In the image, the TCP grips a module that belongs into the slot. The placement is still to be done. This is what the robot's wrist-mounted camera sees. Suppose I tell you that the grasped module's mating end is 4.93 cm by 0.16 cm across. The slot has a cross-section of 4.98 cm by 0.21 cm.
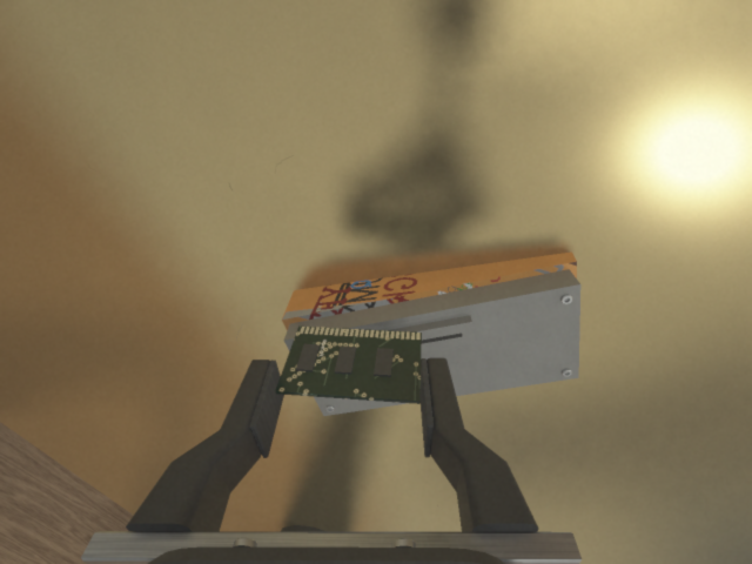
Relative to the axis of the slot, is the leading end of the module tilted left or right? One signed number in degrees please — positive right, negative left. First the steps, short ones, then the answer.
Leading end at (359, 330)
30 mm back along its center line: (346, 395)
If it were straight, that would be at (352, 388)
The difference has a component of 5.7 px left
At about 2.99 px/mm, that's 5.7 / 2.99 = 1.9 mm
Its rear end leans asin(1.9 / 30) = 4° that way, so its leading end points right
So: +4

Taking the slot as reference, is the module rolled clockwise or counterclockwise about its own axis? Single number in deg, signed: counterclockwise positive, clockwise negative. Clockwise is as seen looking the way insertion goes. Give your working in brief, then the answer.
Across its leading end, its midline runs from (300, 327) to (420, 333)
Matched to the slot, that would run from (304, 336) to (419, 323)
So it's rolled about 13° clockwise
So: -13

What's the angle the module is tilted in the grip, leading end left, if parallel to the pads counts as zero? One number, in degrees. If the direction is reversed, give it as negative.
-5

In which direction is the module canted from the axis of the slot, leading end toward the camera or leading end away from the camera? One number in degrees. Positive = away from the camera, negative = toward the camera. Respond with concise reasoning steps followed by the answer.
If it were straight, the module would be seen about 40° from end-on
It's seen about 48° from end-on
Its rear end leans 48 - 40 = 8° away from the camera, so its leading end points toward the camera
So: -8

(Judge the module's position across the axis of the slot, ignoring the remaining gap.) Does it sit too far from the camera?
No.

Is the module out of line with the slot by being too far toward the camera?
Yes

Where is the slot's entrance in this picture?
(403, 345)

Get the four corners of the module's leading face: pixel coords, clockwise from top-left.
(300, 325), (420, 332), (420, 334), (300, 328)

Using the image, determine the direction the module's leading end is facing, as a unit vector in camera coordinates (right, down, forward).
[0.10, -0.65, 0.75]

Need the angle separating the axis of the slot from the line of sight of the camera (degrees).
42°

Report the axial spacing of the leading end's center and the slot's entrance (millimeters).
4.9 mm

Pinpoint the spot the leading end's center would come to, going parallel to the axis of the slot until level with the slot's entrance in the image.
(360, 322)
